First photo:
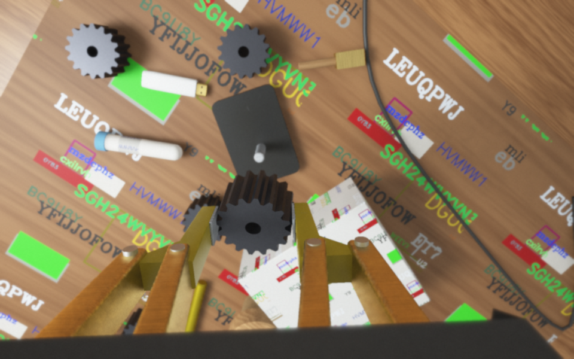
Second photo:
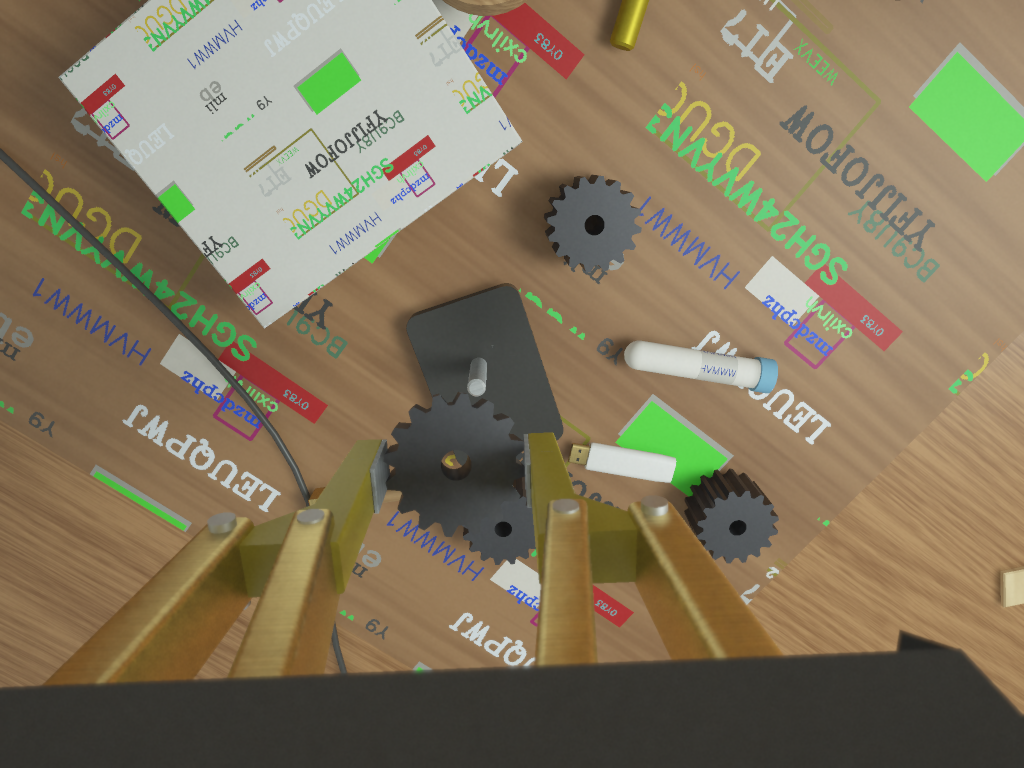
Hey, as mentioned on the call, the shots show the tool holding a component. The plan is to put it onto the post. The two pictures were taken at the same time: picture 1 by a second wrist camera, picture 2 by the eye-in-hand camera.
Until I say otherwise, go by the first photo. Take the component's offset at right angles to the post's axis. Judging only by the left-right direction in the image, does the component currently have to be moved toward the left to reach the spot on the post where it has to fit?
Yes
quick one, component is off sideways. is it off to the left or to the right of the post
to the right
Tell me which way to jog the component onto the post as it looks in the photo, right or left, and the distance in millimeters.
Left, 3.8 millimeters
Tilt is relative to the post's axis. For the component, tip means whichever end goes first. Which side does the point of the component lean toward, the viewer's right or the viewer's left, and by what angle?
The viewer's right, 2.3°
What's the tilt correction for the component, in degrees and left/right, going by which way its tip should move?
2.3° left
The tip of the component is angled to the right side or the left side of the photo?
It is angled to the right side.
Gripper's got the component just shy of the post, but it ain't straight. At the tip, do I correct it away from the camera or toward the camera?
Away
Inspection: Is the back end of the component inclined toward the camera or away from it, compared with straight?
The back end is inclined 18.0° away from the camera.
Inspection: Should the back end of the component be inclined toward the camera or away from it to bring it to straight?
The back end should be inclined 18.0° toward the camera.
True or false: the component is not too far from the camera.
False
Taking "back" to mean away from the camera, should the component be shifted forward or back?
forward
